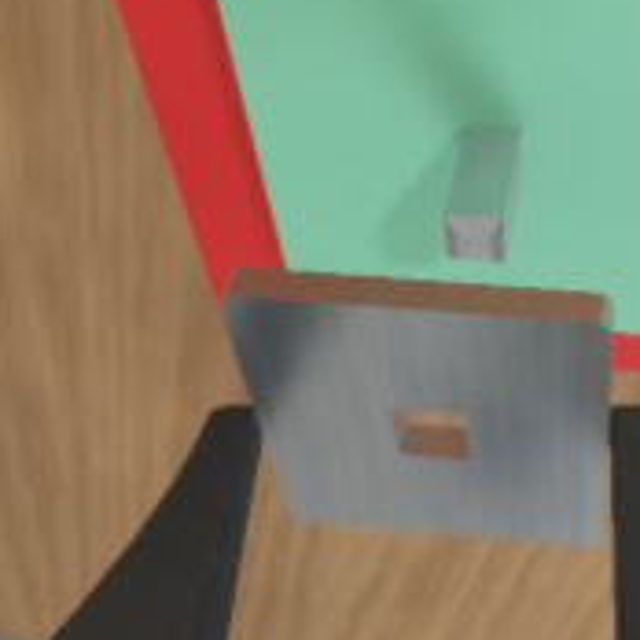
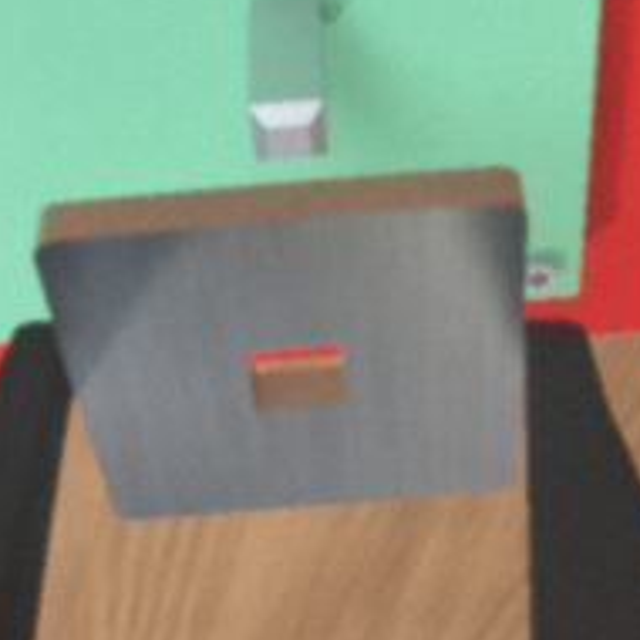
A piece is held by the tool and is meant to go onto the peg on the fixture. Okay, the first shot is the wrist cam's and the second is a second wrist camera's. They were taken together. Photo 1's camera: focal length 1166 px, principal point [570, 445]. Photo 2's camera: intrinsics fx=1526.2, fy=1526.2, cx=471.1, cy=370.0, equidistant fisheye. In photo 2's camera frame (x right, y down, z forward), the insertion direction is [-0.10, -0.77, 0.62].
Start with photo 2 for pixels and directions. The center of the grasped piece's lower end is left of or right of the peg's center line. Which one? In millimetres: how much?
0.0 mm
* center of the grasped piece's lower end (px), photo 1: [437, 403]
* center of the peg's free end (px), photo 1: [473, 248]
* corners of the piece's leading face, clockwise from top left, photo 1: [228, 262], [615, 291], [606, 516], [299, 490]
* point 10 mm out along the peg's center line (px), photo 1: [459, 307]
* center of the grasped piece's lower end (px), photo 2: [296, 339]
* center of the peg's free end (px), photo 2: [289, 142]
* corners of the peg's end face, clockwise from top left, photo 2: [265, 127], [309, 124], [312, 156], [270, 159]
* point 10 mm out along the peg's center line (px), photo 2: [291, 217]
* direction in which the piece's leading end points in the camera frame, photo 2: [-0.10, -0.77, 0.62]
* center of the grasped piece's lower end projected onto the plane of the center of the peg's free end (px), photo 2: [289, 142]
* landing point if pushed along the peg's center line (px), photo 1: [473, 247]
